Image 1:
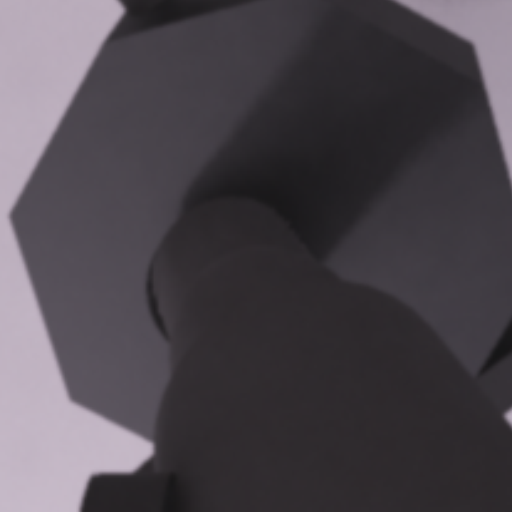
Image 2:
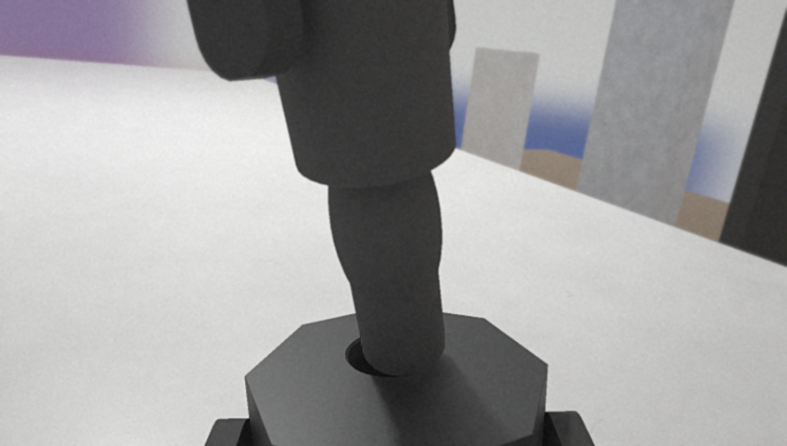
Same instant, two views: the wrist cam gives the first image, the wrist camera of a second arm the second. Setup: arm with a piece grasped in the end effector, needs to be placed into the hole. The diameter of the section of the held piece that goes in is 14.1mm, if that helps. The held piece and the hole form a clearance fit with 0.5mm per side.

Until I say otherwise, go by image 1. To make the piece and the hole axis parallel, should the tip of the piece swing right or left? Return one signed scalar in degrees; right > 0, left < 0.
13.4

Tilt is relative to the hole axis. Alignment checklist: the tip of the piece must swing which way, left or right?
right
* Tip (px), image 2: (404, 346)

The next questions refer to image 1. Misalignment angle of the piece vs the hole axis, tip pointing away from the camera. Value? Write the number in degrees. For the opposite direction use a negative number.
7.1

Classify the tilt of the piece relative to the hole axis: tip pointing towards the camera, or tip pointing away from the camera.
Away
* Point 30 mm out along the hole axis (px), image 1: (194, 451)
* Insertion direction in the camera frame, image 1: [0.00, -0.17, 0.99]
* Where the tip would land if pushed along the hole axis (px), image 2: (404, 356)

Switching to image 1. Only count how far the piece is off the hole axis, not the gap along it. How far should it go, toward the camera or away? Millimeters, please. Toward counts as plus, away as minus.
-2.7 mm
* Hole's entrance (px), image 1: (231, 289)
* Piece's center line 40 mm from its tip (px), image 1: (323, 456)
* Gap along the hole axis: 1.9 mm
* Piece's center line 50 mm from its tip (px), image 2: (360, 50)
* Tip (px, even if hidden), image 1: (227, 269)
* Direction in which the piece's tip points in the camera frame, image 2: [0.12, 0.85, 0.51]
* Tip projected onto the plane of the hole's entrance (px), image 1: (229, 261)
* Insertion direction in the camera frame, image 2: [0.02, 0.96, 0.29]

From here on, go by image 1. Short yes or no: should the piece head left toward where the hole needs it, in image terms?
No
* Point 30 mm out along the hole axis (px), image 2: (386, 182)
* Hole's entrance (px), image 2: (391, 352)
